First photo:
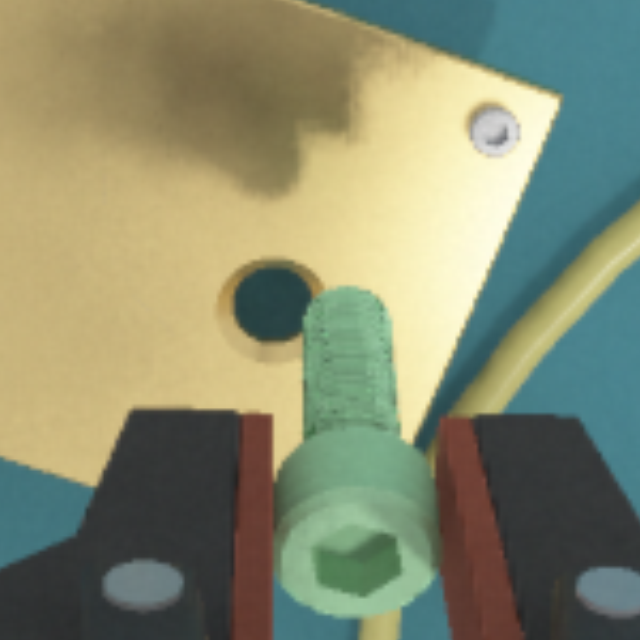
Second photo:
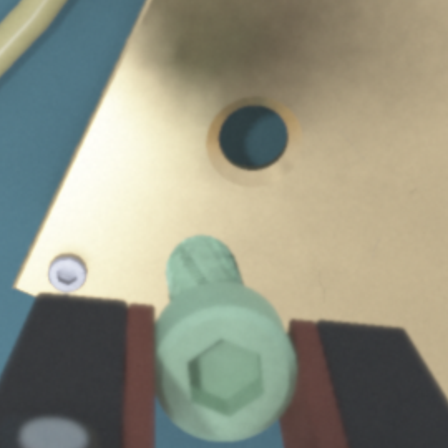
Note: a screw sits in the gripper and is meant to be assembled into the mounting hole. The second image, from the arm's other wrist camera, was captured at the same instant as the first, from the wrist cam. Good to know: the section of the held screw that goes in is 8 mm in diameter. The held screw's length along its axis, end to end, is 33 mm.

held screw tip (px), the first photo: x=346, y=321
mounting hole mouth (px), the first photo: x=273, y=311
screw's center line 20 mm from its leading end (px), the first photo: x=352, y=456
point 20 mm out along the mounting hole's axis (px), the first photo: x=273, y=394
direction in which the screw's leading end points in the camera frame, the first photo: [0.04, -0.50, 0.86]
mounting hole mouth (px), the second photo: x=254, y=142
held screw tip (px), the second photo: x=201, y=268
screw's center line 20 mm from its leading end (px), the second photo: x=214, y=329
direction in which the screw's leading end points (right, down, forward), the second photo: [0.01, -0.23, 0.97]
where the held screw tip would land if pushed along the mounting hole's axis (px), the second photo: x=195, y=195
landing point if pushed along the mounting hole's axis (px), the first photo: x=338, y=241
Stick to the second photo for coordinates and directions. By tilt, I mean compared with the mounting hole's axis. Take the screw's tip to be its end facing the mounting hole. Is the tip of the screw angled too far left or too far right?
Too far left
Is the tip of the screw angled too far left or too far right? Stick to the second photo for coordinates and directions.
Too far left
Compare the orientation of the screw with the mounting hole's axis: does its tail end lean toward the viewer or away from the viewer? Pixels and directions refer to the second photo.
toward
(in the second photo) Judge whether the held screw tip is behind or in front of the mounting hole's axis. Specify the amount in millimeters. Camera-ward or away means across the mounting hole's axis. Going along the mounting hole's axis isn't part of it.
5.9 mm behind
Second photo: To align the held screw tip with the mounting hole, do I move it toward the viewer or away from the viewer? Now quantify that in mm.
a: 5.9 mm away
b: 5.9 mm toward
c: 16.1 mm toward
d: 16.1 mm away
b
